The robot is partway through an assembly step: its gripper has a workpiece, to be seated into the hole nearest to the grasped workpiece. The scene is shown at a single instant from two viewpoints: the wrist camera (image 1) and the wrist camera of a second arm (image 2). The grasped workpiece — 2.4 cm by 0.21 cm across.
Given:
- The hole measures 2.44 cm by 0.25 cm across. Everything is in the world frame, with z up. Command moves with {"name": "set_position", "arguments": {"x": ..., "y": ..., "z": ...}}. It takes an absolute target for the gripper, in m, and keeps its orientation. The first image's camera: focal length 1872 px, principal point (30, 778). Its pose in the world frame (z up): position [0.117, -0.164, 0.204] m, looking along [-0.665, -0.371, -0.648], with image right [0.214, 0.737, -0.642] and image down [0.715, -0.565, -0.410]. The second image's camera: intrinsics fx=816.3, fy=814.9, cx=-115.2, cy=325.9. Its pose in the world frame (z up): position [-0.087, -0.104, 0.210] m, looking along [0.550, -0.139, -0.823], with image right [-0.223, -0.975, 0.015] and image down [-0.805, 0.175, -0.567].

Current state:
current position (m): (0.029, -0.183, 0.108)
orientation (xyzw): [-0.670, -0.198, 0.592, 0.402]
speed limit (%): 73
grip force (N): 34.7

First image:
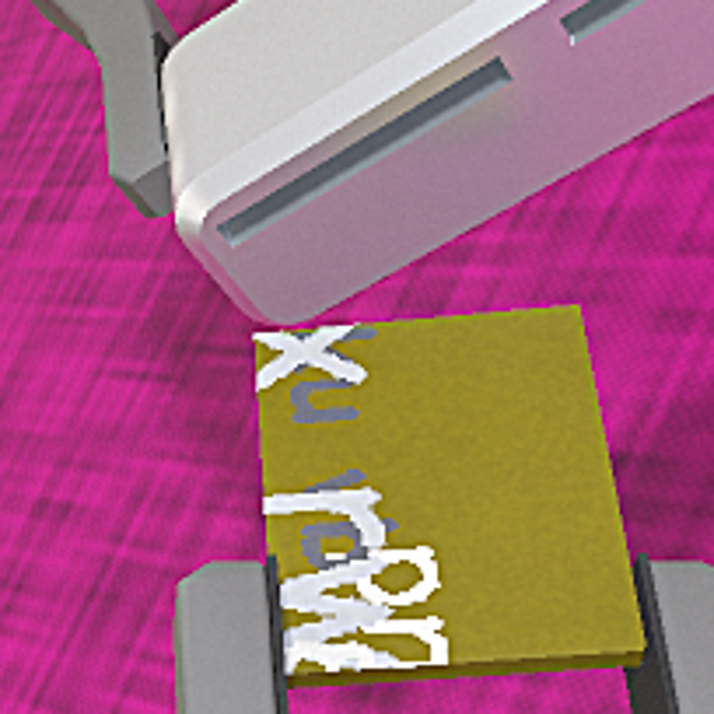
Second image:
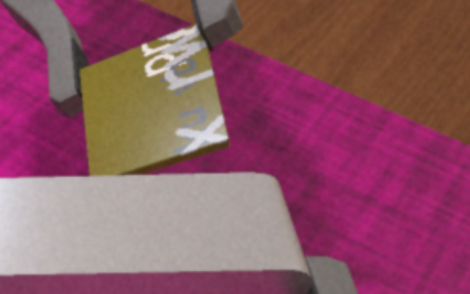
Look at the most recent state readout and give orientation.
[-0.670, -0.198, 0.592, 0.402]

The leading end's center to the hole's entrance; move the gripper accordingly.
{"name": "set_position", "arguments": {"x": 0.018, "y": -0.179, "z": 0.115}}
